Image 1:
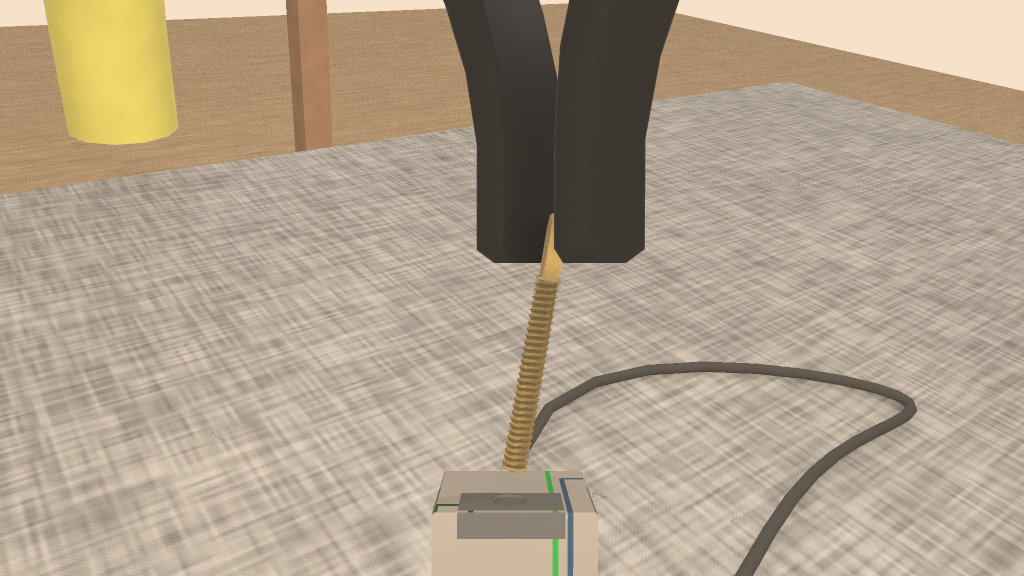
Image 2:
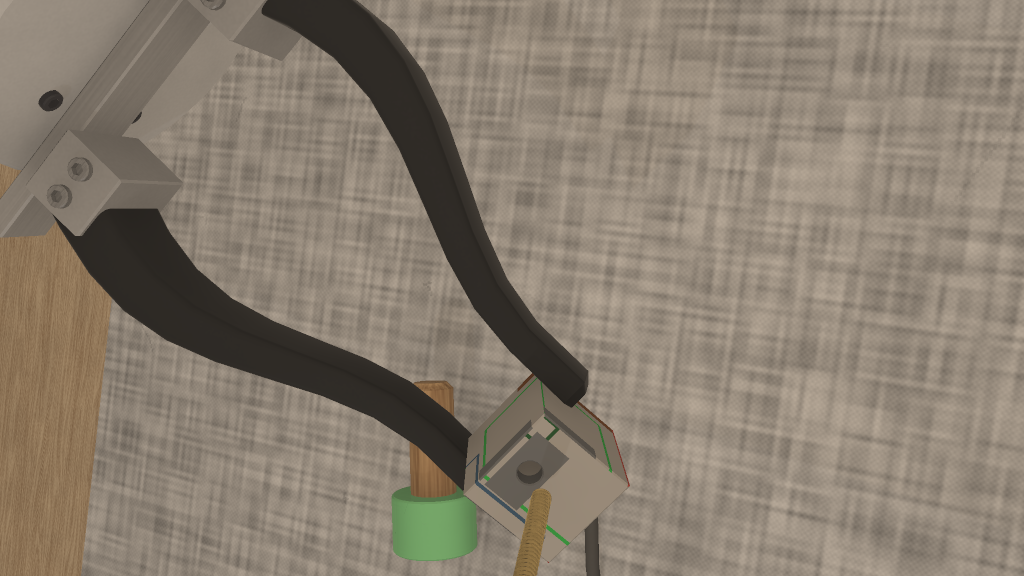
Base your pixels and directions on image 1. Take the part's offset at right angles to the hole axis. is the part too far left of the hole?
no
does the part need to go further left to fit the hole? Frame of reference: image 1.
yes
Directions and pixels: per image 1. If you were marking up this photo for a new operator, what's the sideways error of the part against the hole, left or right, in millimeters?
Right, 0.6 mm
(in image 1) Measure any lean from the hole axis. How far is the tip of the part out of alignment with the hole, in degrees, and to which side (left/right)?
10 degrees, left
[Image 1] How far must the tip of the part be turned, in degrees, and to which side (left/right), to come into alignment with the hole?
10 degrees, right
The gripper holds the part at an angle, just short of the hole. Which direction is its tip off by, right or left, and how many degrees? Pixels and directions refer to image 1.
Left, 10 degrees
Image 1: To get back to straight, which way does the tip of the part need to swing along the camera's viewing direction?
Toward the camera
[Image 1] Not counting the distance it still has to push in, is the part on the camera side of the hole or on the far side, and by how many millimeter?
On the far side, 3.5 mm.
